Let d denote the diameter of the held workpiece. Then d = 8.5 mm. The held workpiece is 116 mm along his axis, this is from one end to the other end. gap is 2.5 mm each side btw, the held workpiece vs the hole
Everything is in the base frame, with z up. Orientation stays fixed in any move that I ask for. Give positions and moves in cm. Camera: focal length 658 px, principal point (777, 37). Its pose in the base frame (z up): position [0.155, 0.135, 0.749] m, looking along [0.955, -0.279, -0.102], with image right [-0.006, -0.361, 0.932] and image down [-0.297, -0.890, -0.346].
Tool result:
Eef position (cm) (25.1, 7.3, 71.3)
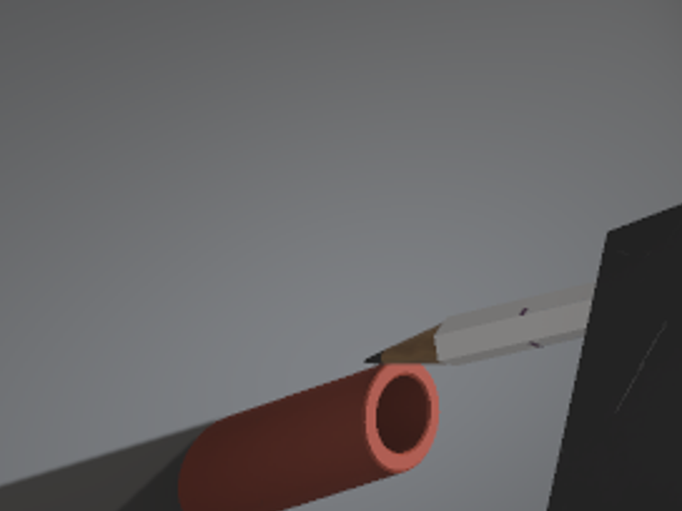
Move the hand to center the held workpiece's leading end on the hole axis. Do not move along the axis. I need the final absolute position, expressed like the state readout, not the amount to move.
(25.4, 5.7, 71.3)
